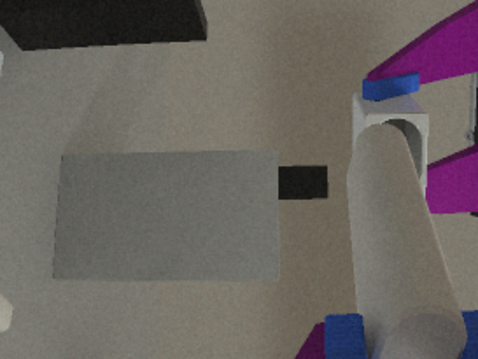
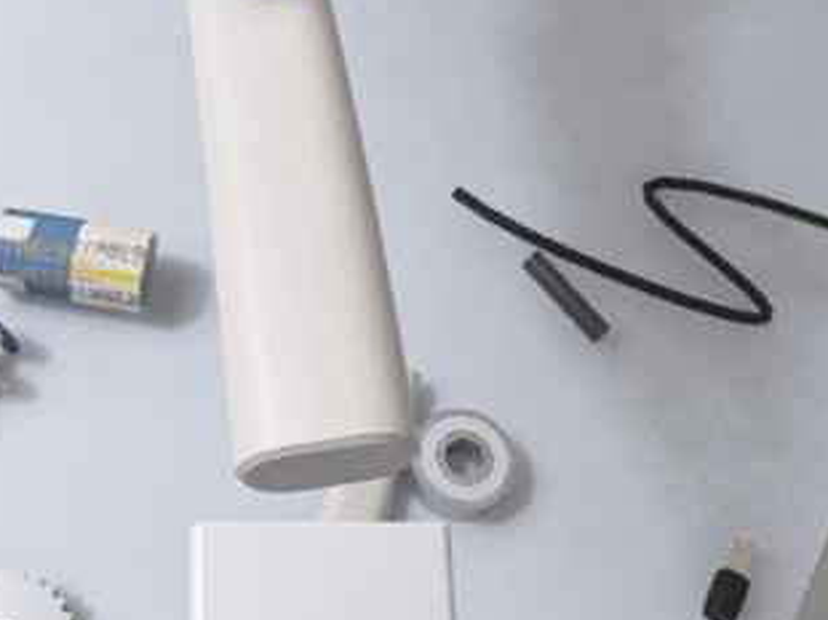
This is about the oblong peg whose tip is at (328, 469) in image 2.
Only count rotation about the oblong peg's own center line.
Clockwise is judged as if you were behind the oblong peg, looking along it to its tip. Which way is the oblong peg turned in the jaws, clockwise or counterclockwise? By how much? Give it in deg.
clockwise, 14 degrees

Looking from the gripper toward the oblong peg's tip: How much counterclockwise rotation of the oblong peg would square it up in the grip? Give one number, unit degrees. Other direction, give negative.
14

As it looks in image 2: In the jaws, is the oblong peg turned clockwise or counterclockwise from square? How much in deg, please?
counterclockwise, 14 degrees

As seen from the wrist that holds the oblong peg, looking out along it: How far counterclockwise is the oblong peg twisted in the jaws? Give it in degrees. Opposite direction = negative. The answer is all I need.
-14
